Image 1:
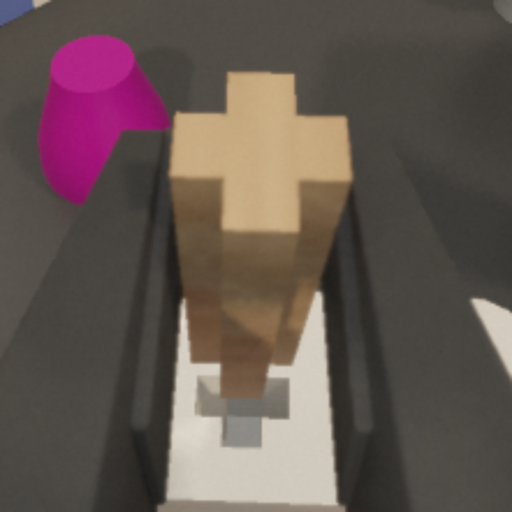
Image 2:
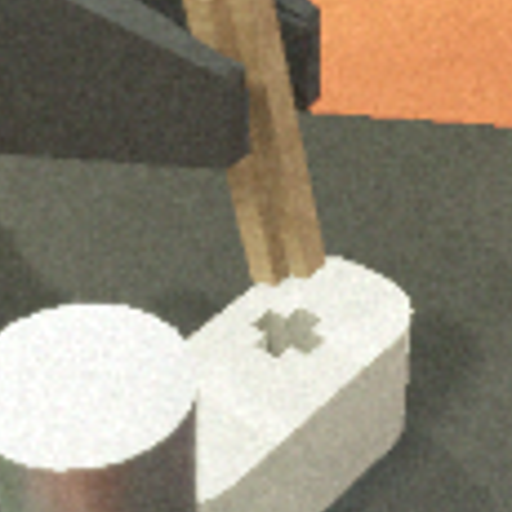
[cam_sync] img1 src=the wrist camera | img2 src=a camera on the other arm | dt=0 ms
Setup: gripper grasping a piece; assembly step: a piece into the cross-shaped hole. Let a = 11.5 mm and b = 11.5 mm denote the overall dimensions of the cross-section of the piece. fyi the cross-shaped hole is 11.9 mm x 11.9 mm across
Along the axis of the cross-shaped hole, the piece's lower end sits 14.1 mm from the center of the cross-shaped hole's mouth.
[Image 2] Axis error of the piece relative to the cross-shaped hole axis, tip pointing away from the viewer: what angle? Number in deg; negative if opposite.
-5.6
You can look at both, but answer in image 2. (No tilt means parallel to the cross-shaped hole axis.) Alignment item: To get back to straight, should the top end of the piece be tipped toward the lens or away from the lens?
The top end should be tipped 5.6° toward the lens.
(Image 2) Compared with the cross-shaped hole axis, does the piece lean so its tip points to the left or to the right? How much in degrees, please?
right, 9.7°
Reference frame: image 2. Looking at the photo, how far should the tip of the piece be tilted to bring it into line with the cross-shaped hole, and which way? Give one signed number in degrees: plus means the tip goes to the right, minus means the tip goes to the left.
-9.7°
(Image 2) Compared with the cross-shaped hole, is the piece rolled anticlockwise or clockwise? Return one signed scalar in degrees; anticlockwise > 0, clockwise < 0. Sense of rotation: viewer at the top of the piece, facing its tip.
1.1
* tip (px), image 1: (242, 342)
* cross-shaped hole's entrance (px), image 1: (242, 396)
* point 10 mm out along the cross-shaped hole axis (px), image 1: (242, 360)
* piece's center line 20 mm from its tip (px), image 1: (247, 283)
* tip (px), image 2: (287, 263)
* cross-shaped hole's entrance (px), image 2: (288, 332)
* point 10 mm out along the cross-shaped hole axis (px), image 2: (287, 284)
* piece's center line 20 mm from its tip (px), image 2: (262, 149)
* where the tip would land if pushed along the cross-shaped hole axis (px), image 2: (288, 332)
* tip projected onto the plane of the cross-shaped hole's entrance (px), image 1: (242, 395)
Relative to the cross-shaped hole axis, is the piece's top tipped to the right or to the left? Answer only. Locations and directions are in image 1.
right
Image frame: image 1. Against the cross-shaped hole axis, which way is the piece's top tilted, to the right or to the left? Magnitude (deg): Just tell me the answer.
right, 1.6°
